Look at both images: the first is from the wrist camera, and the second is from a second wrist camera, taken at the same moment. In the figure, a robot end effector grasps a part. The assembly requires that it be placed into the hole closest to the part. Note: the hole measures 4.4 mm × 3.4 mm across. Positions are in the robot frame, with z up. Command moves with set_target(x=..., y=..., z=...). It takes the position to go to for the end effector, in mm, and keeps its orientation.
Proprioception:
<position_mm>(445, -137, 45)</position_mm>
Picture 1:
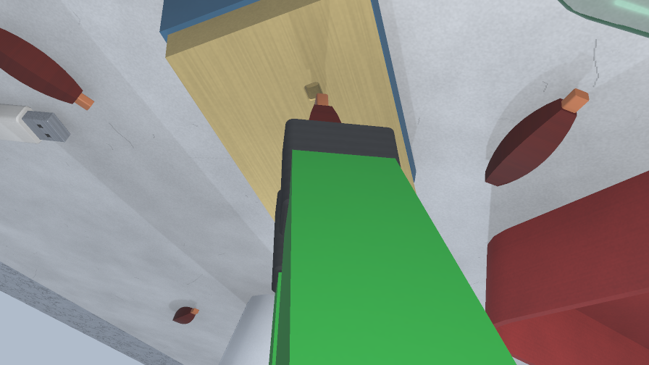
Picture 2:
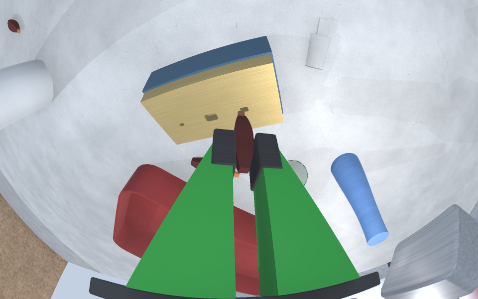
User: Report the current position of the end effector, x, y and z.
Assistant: (445, -137, 45)
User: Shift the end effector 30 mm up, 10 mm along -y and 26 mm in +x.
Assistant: set_target(x=471, y=-147, z=75)
